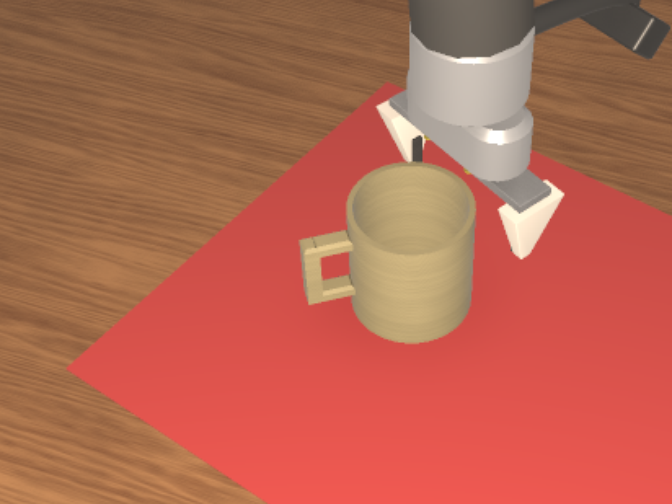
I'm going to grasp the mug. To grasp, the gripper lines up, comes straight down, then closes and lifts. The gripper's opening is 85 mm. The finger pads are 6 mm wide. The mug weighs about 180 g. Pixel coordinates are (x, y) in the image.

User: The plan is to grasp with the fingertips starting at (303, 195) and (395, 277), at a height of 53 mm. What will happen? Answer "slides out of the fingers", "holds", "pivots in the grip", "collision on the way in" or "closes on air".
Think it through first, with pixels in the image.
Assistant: Way in: a finger hits the mug at (396, 249).
Answer: collision on the way in
